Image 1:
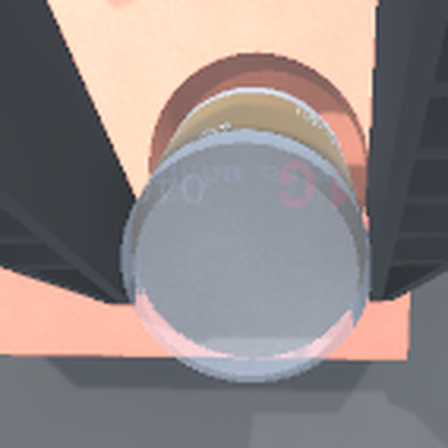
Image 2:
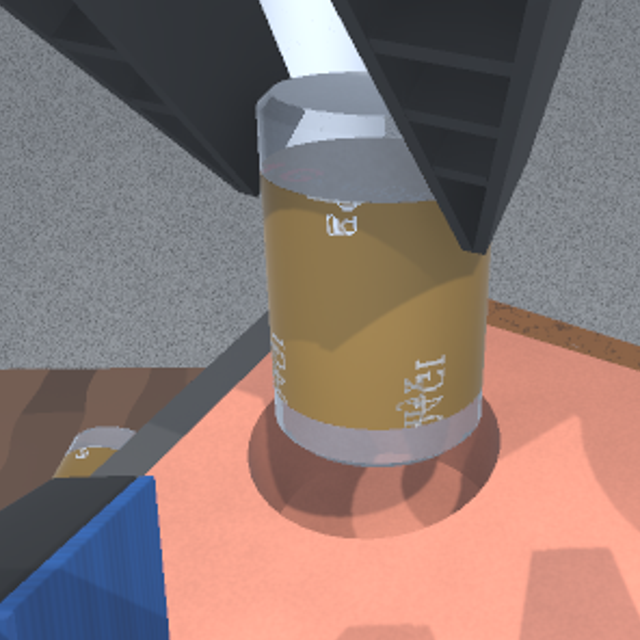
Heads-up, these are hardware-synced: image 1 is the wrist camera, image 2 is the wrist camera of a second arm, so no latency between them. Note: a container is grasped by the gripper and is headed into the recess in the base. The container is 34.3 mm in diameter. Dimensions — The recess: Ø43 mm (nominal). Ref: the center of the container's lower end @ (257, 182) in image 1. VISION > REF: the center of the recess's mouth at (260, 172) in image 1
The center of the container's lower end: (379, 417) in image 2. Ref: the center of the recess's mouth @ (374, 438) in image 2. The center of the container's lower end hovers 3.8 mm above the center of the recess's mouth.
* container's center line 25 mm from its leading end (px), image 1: (253, 218)
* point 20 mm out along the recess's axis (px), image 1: (250, 171)
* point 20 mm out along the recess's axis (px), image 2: (364, 349)
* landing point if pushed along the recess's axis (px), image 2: (380, 432)
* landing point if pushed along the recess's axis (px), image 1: (259, 182)

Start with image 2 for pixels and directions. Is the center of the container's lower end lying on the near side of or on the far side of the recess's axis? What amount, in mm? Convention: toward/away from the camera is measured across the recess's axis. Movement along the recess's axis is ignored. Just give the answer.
far side, 1.3 mm

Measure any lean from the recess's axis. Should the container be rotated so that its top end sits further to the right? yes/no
no

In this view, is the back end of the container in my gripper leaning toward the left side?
No

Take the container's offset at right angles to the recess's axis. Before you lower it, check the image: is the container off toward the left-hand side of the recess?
No

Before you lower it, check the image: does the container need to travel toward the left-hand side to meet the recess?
Yes

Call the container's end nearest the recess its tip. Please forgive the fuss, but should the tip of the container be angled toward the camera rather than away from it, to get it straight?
No

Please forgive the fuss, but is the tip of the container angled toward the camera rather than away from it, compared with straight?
Yes

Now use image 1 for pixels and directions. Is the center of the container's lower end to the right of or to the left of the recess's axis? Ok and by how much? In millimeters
left, 0.2 mm
